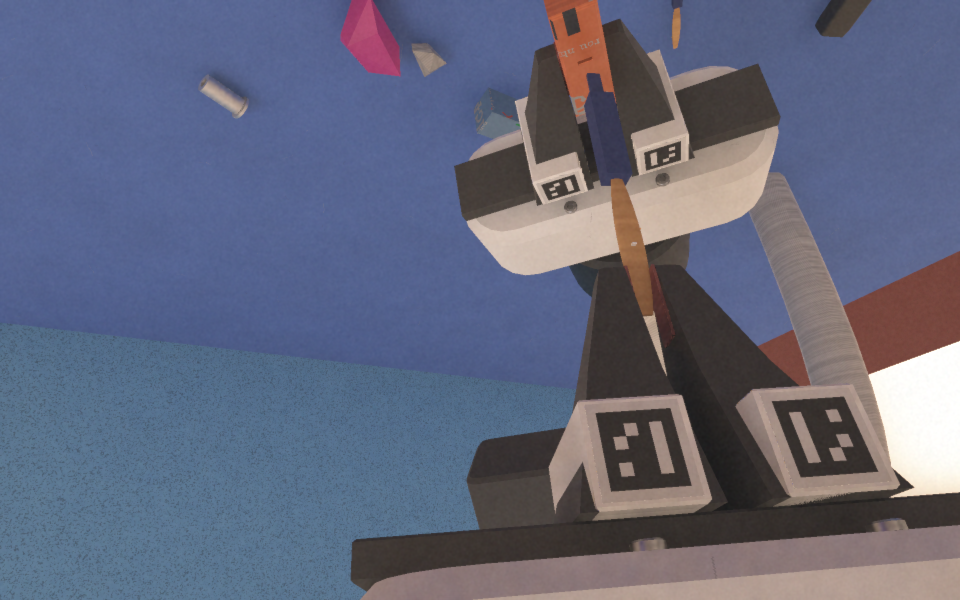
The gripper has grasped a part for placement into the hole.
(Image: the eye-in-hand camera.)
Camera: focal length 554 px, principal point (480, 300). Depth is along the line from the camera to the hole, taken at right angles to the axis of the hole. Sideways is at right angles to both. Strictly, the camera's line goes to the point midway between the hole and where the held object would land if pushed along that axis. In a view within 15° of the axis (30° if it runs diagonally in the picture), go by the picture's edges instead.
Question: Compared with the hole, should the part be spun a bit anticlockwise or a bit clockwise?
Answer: anticlockwise

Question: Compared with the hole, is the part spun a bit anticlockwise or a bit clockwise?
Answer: clockwise

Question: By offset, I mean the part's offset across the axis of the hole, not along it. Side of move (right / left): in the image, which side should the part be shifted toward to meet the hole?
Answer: Left

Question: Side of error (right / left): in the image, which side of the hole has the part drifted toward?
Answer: Right

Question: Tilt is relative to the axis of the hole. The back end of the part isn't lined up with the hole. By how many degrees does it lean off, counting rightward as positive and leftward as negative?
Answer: -2°

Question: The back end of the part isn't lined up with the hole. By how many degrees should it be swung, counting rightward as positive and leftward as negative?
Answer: +2°

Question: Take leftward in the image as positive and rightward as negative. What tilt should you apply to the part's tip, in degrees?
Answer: 2°

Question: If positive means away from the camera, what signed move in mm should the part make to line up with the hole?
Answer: -2.7 mm

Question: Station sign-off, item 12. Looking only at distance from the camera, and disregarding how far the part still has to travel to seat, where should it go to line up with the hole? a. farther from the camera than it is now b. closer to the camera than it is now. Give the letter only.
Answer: b

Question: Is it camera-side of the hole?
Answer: No.
